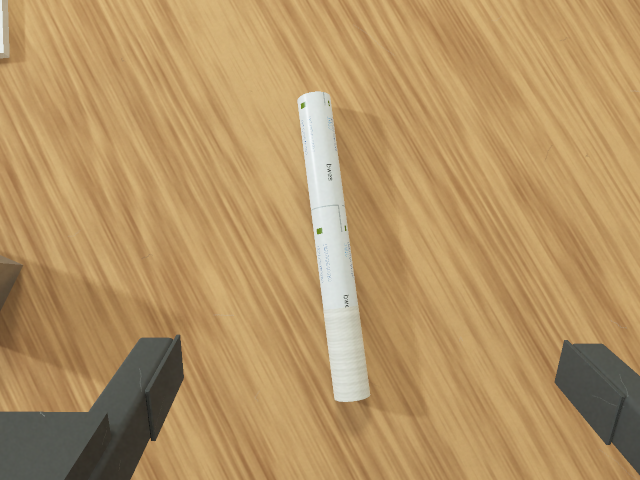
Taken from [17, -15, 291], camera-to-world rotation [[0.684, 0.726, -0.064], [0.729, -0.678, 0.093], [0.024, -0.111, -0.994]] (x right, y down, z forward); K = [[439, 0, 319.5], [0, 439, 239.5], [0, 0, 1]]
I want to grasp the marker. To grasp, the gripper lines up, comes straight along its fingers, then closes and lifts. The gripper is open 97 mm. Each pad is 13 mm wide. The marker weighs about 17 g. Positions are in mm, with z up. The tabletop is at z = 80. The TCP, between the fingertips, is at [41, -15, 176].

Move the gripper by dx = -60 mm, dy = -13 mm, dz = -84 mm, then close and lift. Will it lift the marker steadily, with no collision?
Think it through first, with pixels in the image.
Open fingertips: [125, 248] and [339, 252]
Their height above the table: 11 mm
Way in: a finger hits the marker at [340, 271].
Answer: No
